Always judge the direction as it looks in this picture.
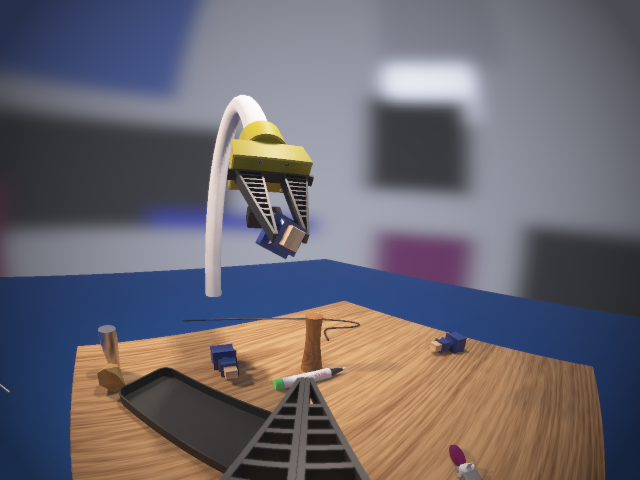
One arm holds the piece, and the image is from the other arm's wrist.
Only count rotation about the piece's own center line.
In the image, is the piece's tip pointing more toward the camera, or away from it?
Toward
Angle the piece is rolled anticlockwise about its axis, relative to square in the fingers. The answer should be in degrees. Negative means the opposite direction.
-26.5
